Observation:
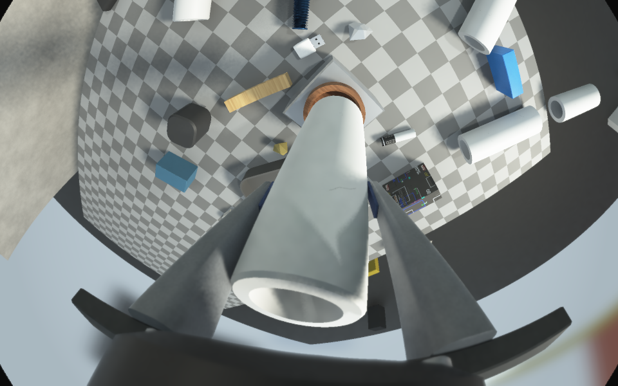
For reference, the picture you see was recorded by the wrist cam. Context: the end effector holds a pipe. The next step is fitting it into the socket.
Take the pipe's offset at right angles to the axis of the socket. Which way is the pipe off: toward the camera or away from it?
Toward the camera, 4.2 mm.
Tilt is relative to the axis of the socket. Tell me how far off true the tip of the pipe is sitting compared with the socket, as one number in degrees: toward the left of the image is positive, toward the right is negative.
-6°
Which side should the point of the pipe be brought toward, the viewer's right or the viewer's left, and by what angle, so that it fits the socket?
The viewer's left, 6°
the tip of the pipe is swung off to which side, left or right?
right
